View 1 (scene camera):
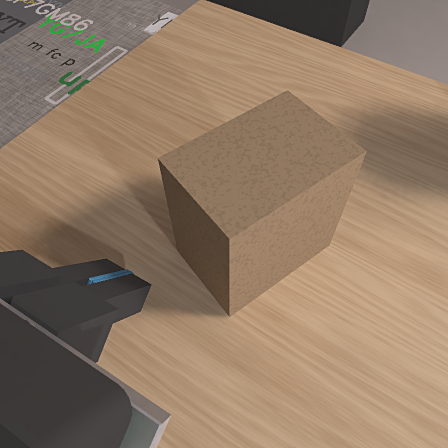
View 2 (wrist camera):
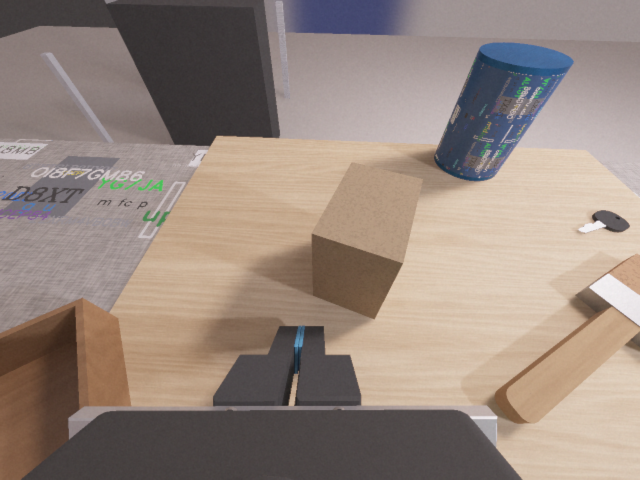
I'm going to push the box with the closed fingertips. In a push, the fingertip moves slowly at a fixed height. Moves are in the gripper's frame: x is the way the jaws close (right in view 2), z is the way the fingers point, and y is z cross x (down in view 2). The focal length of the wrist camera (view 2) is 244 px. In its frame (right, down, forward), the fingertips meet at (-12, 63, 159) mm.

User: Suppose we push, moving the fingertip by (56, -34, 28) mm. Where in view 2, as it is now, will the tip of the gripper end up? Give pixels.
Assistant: (377, 277)

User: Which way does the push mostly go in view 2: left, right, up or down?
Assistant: right

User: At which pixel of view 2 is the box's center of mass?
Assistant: (363, 242)

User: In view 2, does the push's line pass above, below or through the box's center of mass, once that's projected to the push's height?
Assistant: Below it

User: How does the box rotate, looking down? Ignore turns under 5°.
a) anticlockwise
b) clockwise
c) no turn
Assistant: a
